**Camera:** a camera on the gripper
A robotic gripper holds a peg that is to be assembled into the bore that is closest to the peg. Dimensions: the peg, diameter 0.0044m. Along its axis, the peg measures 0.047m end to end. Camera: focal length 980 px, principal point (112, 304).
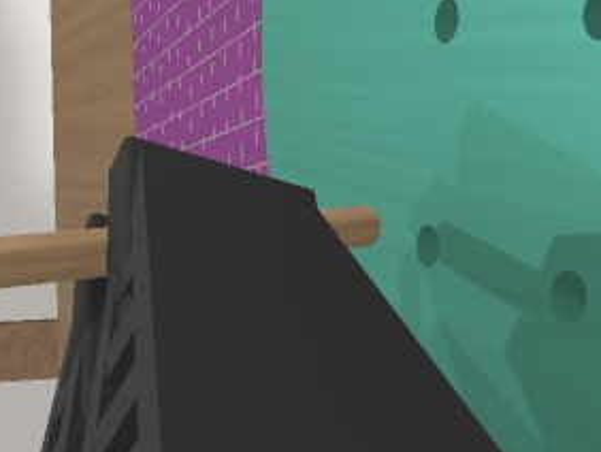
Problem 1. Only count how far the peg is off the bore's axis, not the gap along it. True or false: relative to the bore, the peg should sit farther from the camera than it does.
False

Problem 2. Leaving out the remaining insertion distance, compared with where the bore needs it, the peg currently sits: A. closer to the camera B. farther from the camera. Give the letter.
B

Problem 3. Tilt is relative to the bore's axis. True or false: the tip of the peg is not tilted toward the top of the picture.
False

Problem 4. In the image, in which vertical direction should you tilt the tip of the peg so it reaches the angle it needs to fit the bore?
Down

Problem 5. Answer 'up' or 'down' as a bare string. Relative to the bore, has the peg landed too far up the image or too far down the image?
up

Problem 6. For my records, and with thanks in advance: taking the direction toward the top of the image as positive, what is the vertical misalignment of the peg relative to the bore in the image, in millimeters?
+2.4 mm

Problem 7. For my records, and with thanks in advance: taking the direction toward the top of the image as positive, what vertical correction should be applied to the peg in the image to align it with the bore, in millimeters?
-2.4 mm

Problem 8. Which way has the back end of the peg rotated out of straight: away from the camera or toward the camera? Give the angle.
Toward the camera, 20°
